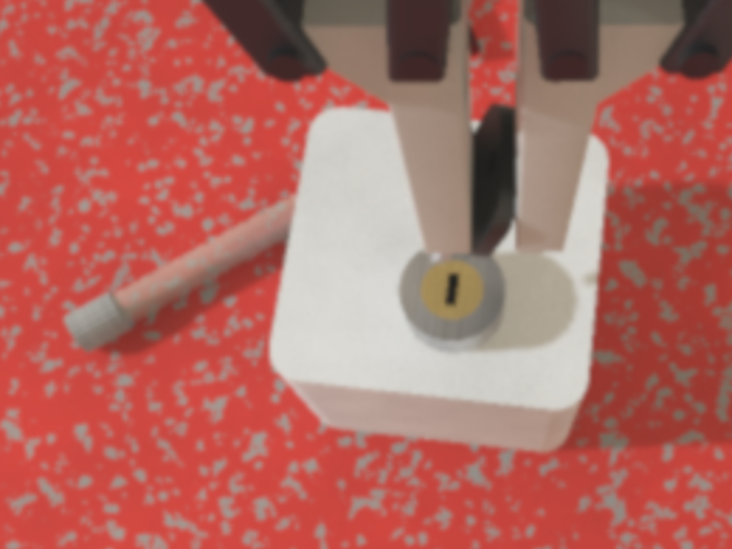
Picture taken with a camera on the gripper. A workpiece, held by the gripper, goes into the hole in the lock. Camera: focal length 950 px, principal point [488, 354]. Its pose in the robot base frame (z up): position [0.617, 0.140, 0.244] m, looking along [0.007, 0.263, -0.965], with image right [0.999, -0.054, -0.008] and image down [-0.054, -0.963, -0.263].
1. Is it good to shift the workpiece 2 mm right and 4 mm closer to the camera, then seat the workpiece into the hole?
Not yet. Swing the workpiece's top 17.3° left, pivoting on its lower end. Turn it 6.8° clockwise, as seen from its top. Then make that move, and guide it straight in.
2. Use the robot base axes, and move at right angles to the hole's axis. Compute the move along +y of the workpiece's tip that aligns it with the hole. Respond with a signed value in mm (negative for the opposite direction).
-3
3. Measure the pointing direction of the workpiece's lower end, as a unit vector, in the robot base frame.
[-0.30, 0.00, -0.95]
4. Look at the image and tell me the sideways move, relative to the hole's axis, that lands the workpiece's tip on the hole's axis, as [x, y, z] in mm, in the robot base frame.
[2.3, -3.3, 0.0]
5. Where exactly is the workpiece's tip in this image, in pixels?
[437, 259]
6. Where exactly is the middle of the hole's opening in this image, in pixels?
[452, 289]
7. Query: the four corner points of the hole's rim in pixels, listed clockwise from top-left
[448, 272], [459, 274], [455, 306], [444, 305]
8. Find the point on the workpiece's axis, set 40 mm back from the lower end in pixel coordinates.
[499, 167]
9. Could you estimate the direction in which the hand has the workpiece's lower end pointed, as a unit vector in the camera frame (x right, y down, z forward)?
[-0.29, 0.27, 0.92]
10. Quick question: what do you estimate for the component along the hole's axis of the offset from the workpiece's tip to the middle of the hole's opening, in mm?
9 mm
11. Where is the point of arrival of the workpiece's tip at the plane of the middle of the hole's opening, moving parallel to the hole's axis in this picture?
[440, 274]
